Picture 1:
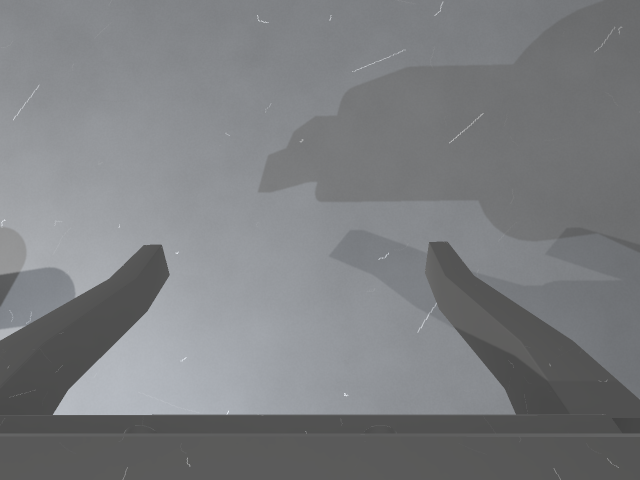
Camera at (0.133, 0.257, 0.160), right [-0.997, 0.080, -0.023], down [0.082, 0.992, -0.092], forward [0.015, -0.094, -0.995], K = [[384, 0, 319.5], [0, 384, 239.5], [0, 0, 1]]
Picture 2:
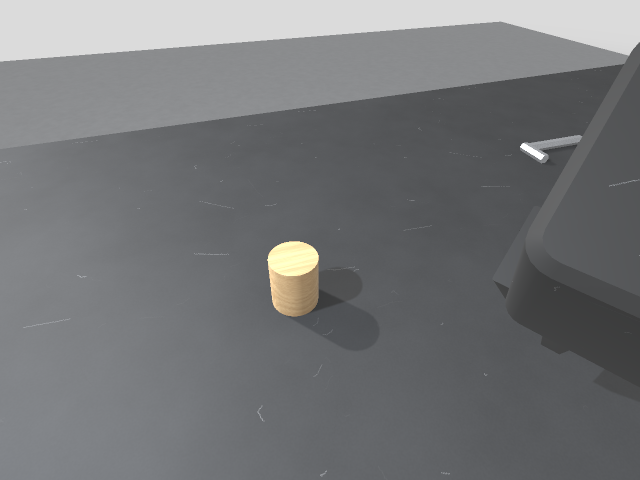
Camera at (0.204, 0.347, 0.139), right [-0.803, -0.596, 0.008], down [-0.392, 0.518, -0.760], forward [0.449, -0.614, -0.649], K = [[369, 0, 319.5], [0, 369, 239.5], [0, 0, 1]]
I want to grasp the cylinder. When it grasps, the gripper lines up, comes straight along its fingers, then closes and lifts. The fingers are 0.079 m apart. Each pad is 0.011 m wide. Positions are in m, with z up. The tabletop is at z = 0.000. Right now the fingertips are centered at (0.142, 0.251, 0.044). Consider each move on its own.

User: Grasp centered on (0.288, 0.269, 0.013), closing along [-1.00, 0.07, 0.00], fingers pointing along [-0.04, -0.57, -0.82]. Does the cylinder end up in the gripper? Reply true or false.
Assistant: false

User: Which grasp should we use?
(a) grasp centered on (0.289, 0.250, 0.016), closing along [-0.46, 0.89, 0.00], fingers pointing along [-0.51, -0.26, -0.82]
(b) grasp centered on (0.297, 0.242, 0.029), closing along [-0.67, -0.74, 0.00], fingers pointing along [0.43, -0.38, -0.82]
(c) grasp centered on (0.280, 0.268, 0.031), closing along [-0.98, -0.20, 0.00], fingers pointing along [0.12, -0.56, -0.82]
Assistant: (a)

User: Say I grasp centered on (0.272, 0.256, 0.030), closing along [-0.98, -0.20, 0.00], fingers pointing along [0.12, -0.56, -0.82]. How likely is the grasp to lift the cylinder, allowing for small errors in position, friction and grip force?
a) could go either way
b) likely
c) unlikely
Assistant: a

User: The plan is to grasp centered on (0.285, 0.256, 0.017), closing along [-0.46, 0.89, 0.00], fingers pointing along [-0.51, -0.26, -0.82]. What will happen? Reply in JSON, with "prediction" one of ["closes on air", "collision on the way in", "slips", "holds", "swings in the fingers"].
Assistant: {"prediction": "holds"}

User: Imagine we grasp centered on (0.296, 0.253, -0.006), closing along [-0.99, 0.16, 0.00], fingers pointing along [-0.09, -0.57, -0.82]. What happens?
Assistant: A finger hits the table on the way in.
